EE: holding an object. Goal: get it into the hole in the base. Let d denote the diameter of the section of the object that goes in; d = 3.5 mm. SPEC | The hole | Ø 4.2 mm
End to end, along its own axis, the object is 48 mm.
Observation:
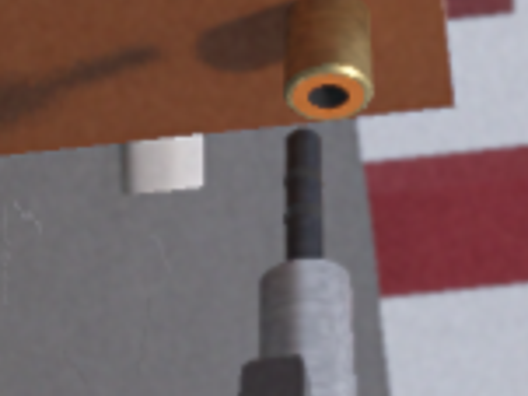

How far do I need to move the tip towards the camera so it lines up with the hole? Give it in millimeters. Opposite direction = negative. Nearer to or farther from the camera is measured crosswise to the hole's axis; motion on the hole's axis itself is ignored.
-2.8

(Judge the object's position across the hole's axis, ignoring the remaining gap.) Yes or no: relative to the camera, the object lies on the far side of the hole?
No

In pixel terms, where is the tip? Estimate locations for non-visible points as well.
(302, 135)

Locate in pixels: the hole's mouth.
(328, 96)

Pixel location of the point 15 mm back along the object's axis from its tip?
(304, 294)

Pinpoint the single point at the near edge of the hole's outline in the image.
(328, 83)

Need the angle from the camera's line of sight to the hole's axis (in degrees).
55 degrees

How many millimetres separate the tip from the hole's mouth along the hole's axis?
6.0 mm

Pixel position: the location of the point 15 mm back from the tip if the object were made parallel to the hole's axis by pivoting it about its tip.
(301, 292)

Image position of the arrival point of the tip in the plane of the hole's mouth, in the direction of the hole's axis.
(302, 79)
